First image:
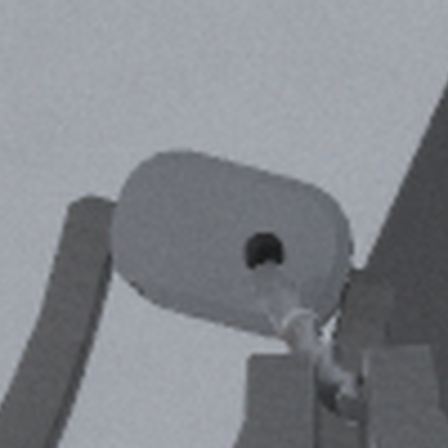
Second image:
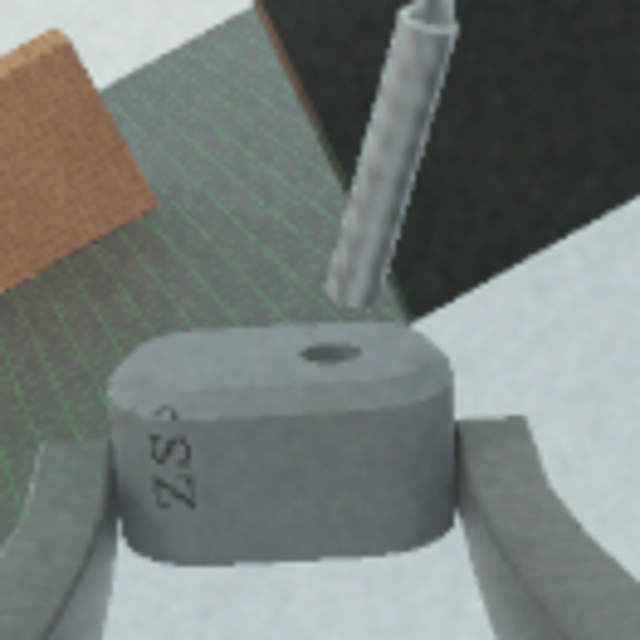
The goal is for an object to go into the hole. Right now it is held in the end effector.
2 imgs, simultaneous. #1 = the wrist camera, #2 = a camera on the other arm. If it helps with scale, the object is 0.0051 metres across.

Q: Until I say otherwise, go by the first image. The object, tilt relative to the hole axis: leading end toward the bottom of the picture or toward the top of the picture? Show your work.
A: Leading end at (267, 280)
50 mm back along its center line: (335, 379)
If it were straight, that would be at (244, 234)
The difference has a component of 142.4 px toward the bottom of the picture
At about 9.53 px/mm, that's 142.4 / 9.53 = 14.9 mm
Its back end leans asin(14.9 / 50) = 17° that way, so its leading end points toward the top of the picture
So: Up
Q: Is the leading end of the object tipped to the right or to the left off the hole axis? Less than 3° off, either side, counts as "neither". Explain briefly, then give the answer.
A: Leading end at (267, 280)
50 mm back along its center line: (335, 379)
If it were straight, that would be at (244, 234)
The difference has a component of 90.3 px to the right
At about 9.53 px/mm, that's 90.3 / 9.53 = 9.5 mm
Its back end leans asin(9.5 / 50) = 11° that way, so its leading end points to the left
So: Left
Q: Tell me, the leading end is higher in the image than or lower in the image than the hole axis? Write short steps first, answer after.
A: Leading end at (267, 280), hole at (264, 253)
Gap along the axis ≈ 6.6 mm
Pushed straight in, it lands at (270, 285)
Its miss has a component of 32.2 px toward the bottom of the picture
Scale that way ≈ 7.44 px/mm
Offset = 32.2 / 7.44 = 4.3 mm
So: Lower
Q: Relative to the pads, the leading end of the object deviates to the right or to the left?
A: Left
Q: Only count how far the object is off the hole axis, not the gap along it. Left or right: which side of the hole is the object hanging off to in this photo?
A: right
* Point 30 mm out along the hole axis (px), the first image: (250, 224)
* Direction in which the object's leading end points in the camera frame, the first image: [-0.21, -0.31, 0.93]
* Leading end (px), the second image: (350, 298)
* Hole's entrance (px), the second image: (331, 353)
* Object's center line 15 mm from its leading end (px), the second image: (391, 152)
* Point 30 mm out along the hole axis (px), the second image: (315, 29)
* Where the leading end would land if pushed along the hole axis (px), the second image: (353, 366)
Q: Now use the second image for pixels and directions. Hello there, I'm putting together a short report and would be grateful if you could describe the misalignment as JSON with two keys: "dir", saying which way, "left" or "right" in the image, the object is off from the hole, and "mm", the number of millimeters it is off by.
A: {"dir": "right", "mm": 2.1}
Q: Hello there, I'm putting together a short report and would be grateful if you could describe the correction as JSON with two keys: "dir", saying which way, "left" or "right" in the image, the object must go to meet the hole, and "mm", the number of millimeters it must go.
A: {"dir": "left", "mm": 2.1}
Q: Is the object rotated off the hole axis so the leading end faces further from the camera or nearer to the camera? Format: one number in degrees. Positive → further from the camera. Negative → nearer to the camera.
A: 14
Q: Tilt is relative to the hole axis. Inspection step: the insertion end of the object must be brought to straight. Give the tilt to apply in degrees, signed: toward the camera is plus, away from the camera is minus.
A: 14°
